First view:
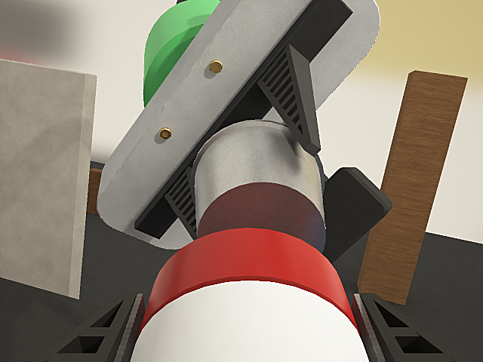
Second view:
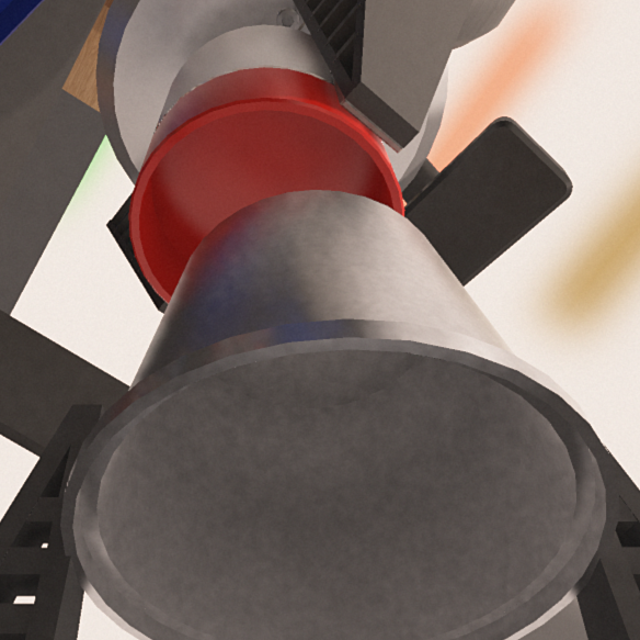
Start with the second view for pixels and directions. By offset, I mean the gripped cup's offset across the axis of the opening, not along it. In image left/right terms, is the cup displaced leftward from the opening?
No
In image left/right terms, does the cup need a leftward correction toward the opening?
Yes
